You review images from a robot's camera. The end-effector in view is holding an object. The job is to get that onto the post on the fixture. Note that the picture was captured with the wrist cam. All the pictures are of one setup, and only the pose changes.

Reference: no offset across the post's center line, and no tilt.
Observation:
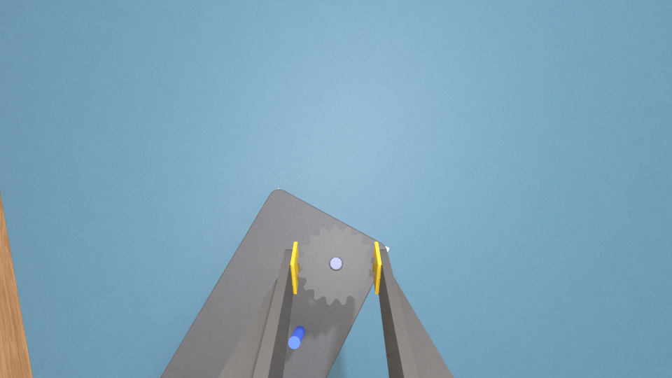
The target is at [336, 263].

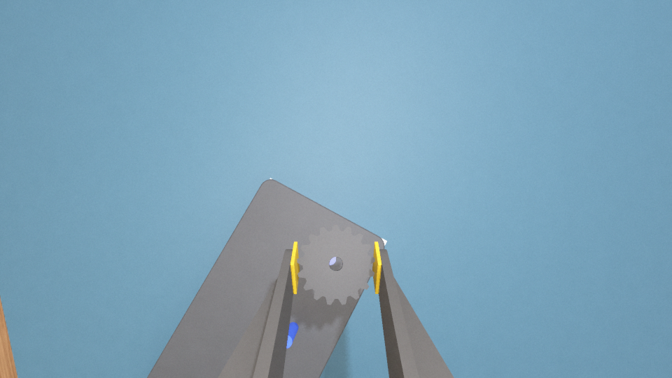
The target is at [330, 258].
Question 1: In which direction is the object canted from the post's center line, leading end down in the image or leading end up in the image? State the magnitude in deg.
3° down
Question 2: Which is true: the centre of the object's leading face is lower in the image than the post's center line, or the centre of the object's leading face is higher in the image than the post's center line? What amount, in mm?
1.8 mm lower
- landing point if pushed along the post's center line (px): [336, 262]
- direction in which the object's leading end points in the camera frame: [0.00, 0.22, 0.98]

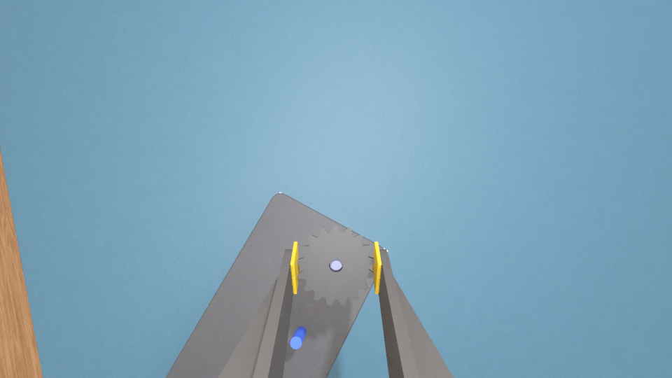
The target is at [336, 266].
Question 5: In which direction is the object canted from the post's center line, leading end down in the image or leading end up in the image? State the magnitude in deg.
6° up
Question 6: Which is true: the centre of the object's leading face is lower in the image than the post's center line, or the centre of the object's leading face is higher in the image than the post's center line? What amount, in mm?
2.0 mm higher
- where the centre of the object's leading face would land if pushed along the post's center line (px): [336, 262]
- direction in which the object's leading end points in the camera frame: [0.01, 0.11, 0.99]

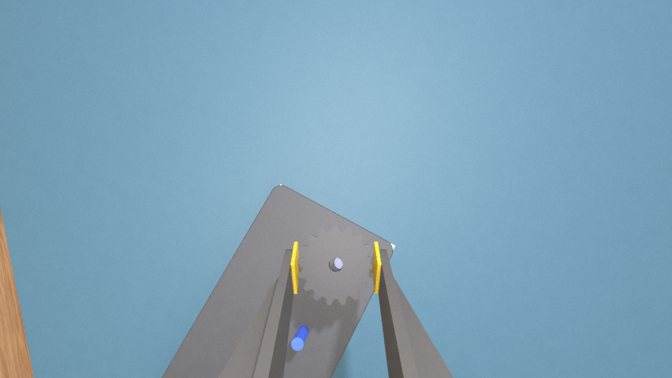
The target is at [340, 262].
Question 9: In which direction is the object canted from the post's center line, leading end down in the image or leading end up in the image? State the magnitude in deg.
2° up
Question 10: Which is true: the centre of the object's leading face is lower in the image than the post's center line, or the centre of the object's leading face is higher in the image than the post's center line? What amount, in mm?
0.0 mm
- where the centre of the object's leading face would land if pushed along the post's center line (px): [336, 262]
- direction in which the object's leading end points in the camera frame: [0.03, 0.15, 0.99]

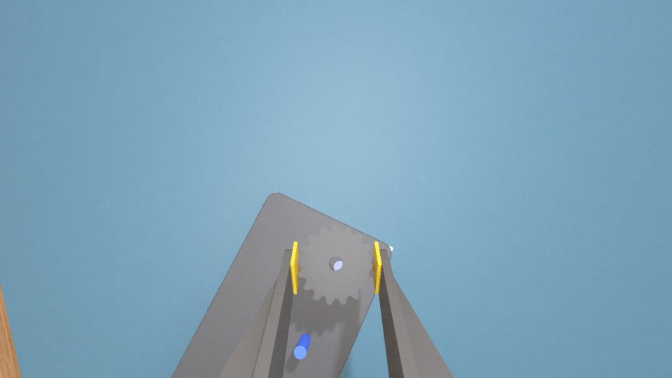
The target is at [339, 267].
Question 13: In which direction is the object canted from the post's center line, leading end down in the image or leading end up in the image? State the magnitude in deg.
0°
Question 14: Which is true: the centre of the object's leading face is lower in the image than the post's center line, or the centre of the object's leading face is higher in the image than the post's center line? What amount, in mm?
1.8 mm higher
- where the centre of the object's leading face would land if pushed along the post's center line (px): [336, 263]
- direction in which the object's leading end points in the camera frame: [0.00, 0.22, 0.98]

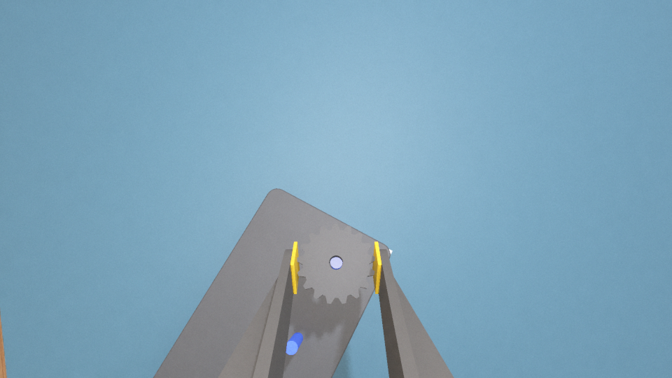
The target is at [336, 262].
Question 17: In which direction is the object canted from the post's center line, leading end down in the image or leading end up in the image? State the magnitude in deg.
2° down
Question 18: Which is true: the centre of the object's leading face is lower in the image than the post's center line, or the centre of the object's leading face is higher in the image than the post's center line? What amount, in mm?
1.2 mm lower
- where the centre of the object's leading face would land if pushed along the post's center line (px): [336, 264]
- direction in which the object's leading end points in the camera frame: [0.00, 0.31, 0.95]

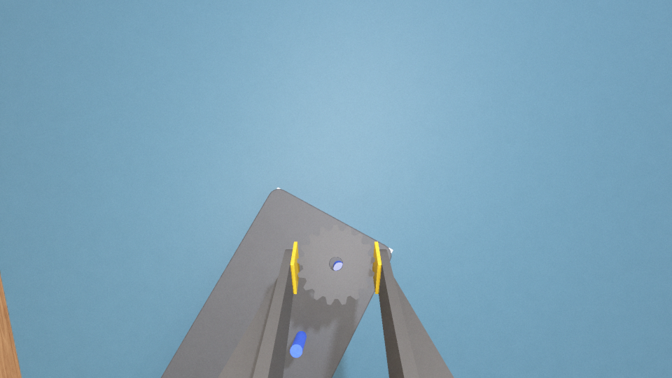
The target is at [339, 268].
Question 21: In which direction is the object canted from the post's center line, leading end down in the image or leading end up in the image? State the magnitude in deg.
2° down
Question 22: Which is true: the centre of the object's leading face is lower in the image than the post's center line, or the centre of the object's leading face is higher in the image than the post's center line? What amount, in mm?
2.8 mm higher
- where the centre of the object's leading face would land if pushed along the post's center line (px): [335, 262]
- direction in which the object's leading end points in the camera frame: [0.00, 0.22, 0.98]

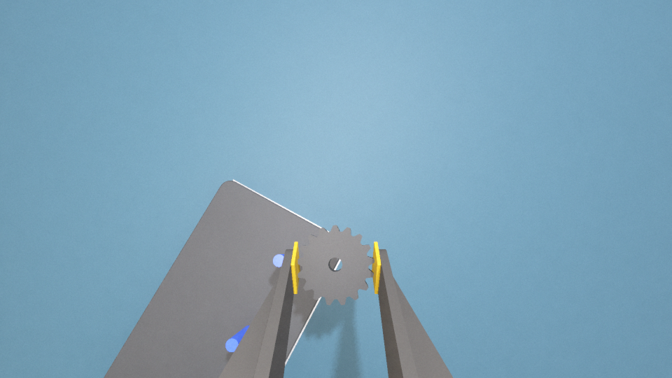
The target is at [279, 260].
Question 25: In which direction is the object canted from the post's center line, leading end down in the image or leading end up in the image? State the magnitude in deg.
1° up
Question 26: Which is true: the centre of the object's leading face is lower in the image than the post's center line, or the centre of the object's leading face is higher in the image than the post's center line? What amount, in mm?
1.2 mm lower
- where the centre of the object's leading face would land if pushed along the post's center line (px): [336, 263]
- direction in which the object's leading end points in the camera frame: [0.07, 0.16, 0.98]
